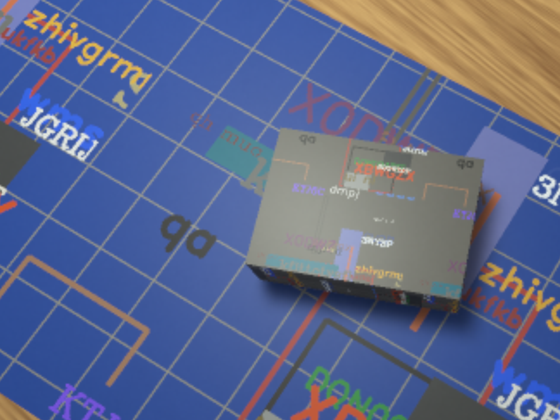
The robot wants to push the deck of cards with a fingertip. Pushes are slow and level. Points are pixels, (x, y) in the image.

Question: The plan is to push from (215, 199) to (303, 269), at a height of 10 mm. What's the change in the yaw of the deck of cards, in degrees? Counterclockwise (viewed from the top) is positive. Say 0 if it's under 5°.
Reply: 28
